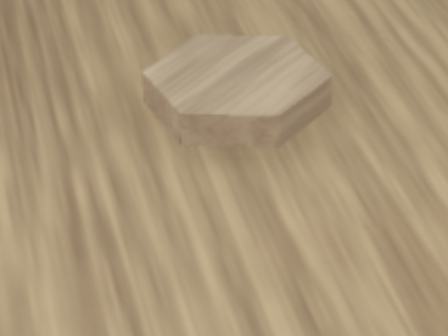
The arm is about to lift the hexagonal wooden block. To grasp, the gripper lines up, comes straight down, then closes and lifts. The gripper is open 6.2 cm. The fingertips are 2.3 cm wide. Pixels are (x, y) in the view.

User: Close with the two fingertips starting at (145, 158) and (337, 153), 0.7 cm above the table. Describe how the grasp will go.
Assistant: The fingers miss it, and close on air.
